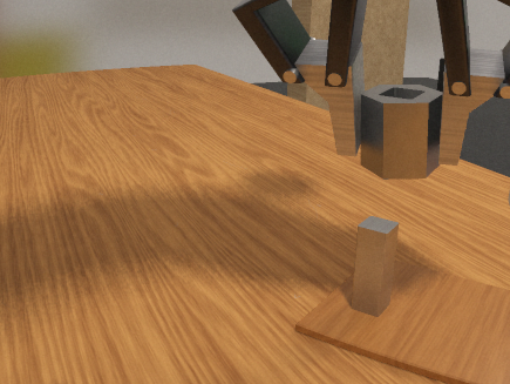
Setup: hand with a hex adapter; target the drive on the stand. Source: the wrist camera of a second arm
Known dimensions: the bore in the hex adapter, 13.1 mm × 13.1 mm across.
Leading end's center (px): [401, 165]
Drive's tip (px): [378, 224]
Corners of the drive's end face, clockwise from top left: [356, 225], [370, 215], [399, 222], [387, 233]
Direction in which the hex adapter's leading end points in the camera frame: [0.01, 0.92, 0.38]
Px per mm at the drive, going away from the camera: 1.0
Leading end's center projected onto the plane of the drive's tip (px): [394, 225]
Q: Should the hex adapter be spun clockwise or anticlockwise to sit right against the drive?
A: anticlockwise
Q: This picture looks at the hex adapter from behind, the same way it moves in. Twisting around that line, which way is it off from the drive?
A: Clockwise.
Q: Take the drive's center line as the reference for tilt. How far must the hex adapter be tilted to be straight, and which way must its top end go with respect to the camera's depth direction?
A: 6 degrees, top end away from the camera
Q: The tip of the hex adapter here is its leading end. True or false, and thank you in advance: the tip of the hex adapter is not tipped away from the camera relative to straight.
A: False
